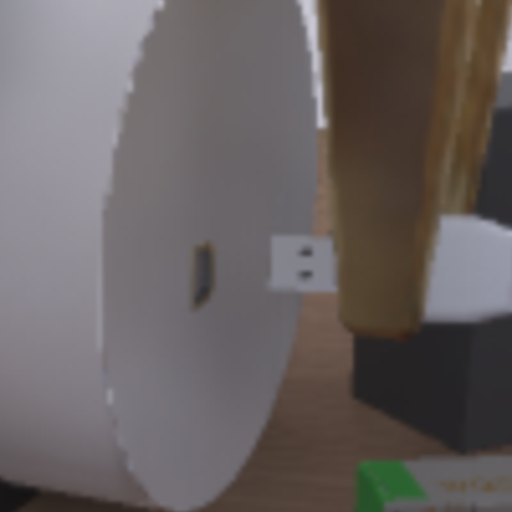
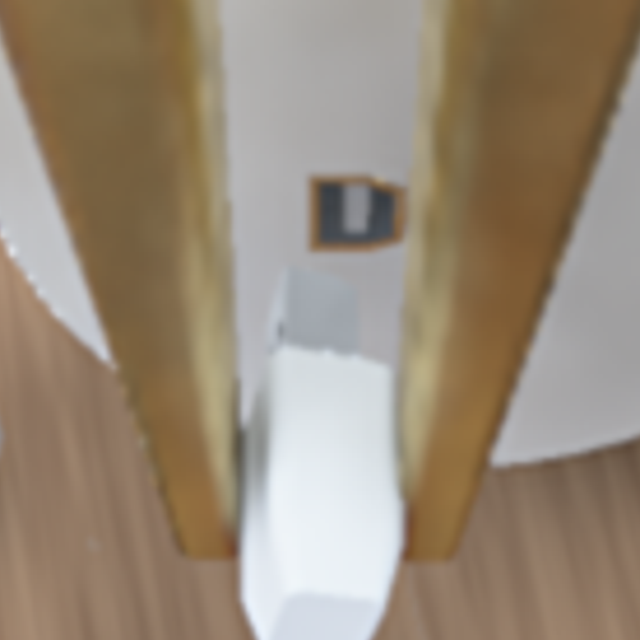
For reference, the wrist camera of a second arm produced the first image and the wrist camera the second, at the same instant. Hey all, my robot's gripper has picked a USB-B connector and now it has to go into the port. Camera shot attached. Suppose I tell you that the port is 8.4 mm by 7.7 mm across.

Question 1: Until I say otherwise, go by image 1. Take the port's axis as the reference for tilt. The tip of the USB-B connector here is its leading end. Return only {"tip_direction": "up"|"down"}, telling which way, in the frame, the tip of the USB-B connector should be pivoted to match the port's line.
{"tip_direction": "up"}
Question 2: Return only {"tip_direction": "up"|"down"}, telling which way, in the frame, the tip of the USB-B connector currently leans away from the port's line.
{"tip_direction": "down"}
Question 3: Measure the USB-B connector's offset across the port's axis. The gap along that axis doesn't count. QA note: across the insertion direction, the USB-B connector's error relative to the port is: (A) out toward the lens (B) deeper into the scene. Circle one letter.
A
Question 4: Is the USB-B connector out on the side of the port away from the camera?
No
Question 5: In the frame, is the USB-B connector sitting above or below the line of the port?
Above
